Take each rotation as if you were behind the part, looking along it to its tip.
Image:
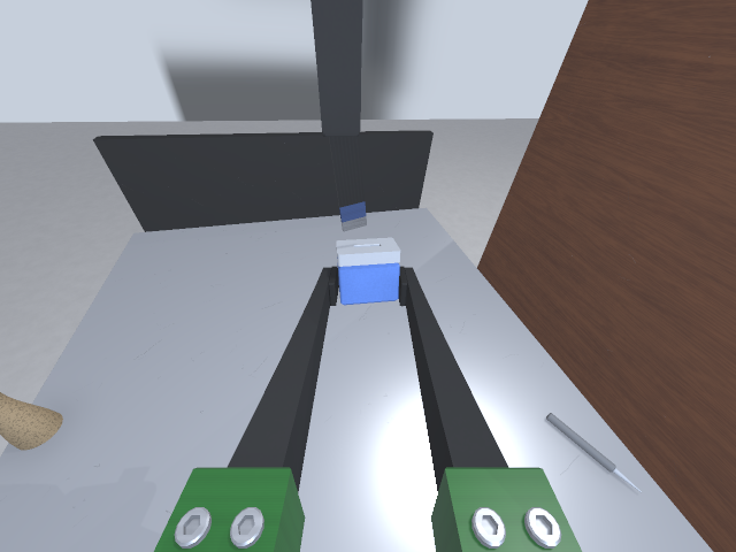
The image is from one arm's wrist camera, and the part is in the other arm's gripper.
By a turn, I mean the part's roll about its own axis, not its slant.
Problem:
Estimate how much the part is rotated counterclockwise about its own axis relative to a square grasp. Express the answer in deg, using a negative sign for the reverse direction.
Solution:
+15
